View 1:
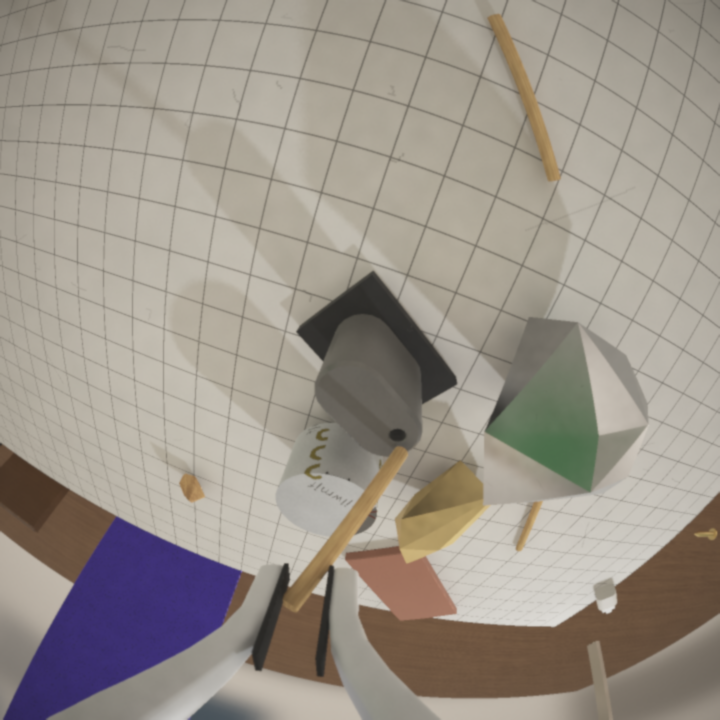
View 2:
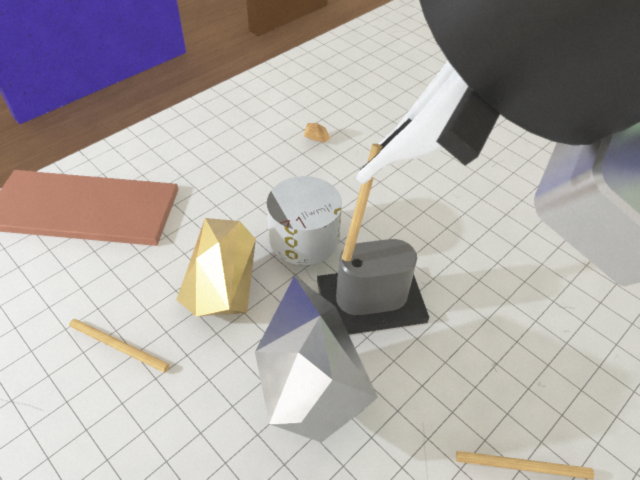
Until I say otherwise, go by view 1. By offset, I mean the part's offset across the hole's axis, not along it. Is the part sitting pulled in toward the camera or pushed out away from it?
Pushed out away from the camera, 5 mm.
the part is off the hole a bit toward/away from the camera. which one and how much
away, 5 mm
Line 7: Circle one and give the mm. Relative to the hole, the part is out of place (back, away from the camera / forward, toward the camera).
Back, away from the camera, 5 mm
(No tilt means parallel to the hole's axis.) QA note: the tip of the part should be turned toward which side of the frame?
Left
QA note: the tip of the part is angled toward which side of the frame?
Right
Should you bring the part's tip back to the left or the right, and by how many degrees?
The left, 22°
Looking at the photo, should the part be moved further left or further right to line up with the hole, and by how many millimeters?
Further left, 1 mm
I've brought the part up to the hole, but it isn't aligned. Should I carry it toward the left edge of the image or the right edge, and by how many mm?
The left edge, 1 mm
